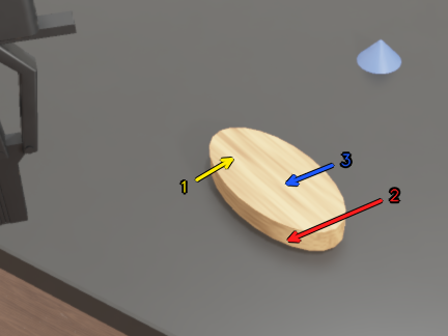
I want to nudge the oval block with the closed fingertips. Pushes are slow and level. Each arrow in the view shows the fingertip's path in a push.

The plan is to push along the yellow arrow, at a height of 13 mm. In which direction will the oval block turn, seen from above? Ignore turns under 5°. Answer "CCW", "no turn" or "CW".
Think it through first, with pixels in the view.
The push goes from (196, 179) to (231, 159).
In the view, it goes mostly right.
The center of mass is at (275, 186).
The push's line passes above the center of mass.
Pushing right, above the center of mass, turns it clockwise.
Answer: CW
